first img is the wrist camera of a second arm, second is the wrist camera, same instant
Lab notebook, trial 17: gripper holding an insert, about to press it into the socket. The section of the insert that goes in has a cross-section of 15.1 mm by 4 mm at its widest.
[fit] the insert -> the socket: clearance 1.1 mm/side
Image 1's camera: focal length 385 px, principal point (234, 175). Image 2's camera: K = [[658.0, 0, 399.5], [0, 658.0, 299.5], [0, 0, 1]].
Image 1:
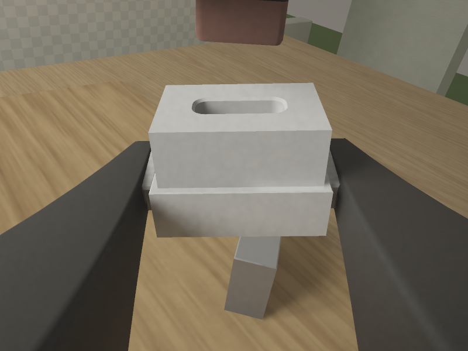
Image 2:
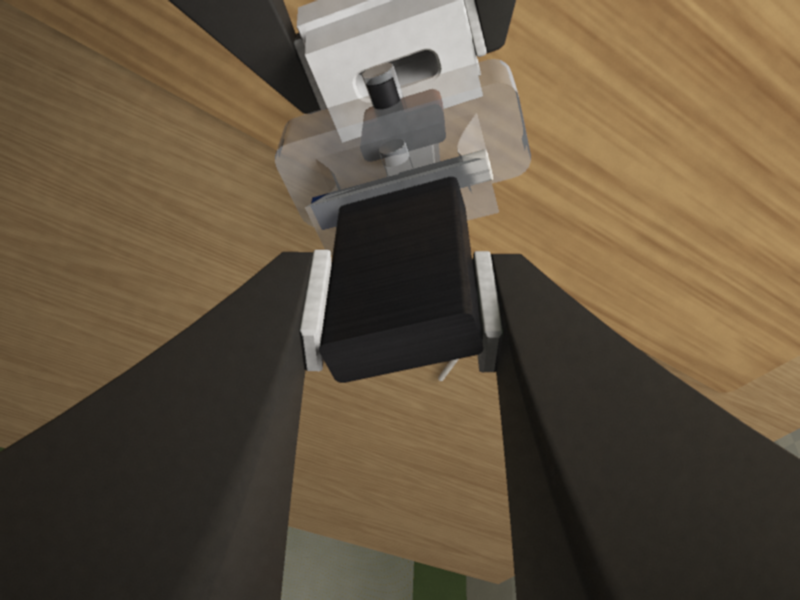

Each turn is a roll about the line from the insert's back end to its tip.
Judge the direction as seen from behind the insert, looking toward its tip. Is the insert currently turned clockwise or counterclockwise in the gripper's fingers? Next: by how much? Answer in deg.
counterclockwise, 18°
